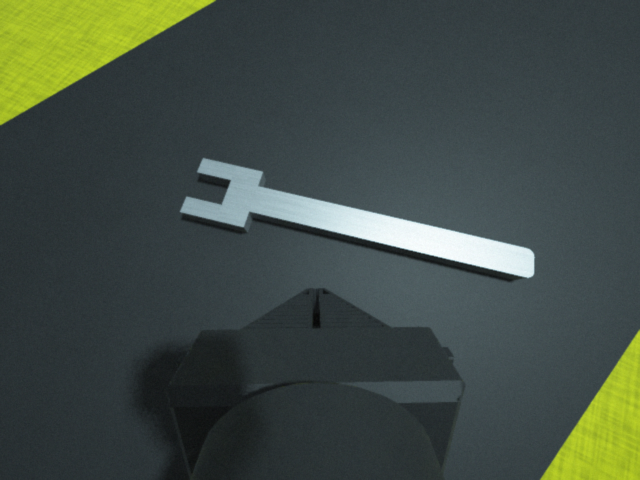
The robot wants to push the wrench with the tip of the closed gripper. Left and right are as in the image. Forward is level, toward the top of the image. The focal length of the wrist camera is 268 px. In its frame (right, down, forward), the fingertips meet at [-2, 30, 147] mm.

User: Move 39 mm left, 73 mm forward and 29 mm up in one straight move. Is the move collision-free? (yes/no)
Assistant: yes

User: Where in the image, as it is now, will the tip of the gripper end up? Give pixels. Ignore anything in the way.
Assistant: [242, 146]

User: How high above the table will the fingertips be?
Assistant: 35 mm

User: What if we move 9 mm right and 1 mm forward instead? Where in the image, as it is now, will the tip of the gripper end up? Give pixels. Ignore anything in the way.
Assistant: [332, 292]
